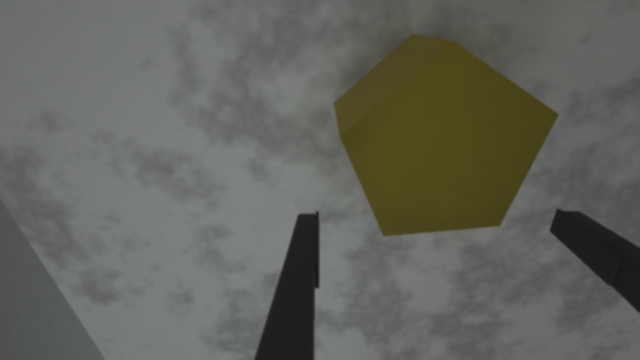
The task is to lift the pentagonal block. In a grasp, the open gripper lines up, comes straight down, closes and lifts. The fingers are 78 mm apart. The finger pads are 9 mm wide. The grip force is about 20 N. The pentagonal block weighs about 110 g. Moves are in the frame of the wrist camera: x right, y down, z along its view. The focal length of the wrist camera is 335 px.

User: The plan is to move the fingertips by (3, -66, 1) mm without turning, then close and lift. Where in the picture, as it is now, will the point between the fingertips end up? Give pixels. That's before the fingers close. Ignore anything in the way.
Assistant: (442, 26)

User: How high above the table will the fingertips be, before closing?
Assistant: 16 mm

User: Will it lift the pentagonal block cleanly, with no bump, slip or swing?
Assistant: No

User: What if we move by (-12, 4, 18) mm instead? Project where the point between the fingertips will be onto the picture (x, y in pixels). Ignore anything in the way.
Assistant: (389, 224)

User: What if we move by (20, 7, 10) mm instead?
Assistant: (480, 235)

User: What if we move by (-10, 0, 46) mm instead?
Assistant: (379, 209)
